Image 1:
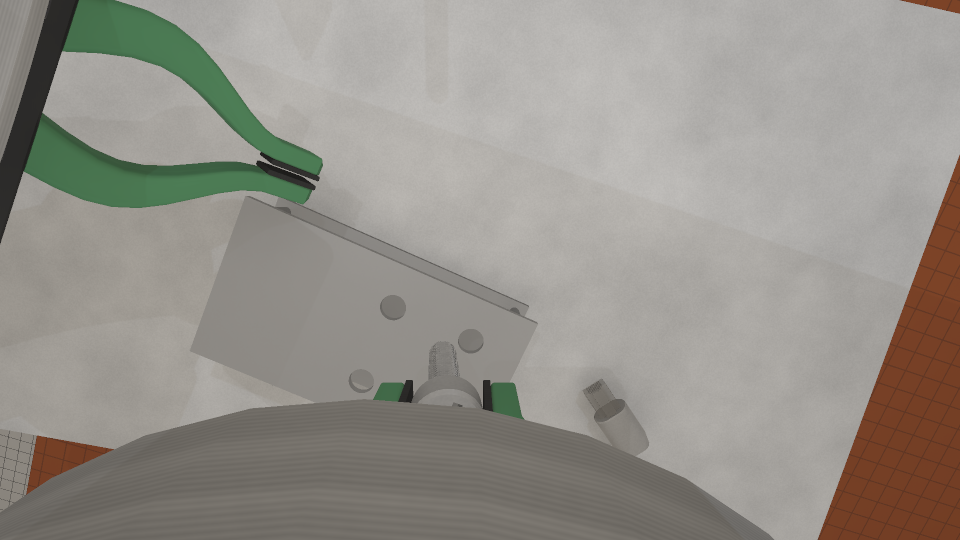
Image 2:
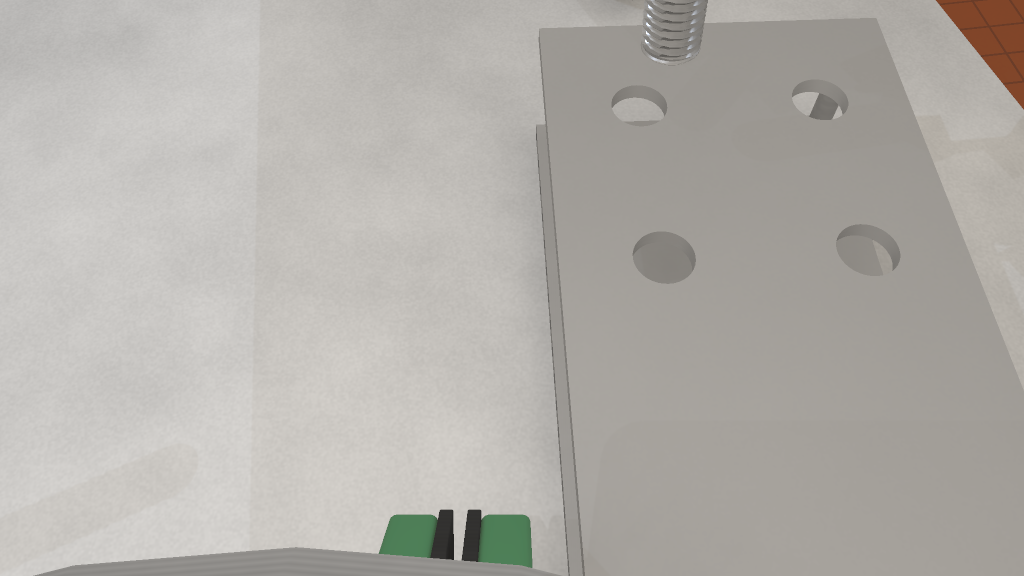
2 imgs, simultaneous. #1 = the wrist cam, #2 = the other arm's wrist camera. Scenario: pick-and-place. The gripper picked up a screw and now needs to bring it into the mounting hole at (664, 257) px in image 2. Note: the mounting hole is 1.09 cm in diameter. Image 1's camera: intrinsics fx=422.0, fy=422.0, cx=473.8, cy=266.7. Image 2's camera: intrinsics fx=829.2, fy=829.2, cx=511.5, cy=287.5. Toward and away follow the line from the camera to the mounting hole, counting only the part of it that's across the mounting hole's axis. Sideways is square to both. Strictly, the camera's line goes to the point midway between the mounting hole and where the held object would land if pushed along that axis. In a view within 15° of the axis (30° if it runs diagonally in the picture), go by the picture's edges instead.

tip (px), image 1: (442, 353)
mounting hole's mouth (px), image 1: (393, 307)
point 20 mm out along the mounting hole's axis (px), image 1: (382, 321)
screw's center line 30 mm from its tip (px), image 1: (445, 389)
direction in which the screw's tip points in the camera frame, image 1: [-0.10, -0.15, 0.98]
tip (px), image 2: (670, 47)
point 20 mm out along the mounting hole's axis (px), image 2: (684, 184)
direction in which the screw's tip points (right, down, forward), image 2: [0.05, 0.59, 0.80]
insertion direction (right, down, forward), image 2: [0.00, 0.52, 0.85]
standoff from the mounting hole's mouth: 24.6 mm
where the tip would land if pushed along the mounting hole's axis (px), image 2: (649, 147)
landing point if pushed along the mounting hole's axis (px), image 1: (446, 332)

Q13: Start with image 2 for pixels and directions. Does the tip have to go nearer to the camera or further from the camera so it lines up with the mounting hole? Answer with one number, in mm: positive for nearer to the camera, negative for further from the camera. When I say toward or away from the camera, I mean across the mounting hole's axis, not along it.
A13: 23.9

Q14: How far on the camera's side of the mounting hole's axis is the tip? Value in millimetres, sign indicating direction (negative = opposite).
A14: -23.9

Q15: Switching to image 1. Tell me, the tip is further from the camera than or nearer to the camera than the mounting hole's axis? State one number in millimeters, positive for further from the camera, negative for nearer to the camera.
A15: 0.4

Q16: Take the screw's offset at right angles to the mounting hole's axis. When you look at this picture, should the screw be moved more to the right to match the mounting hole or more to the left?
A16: left
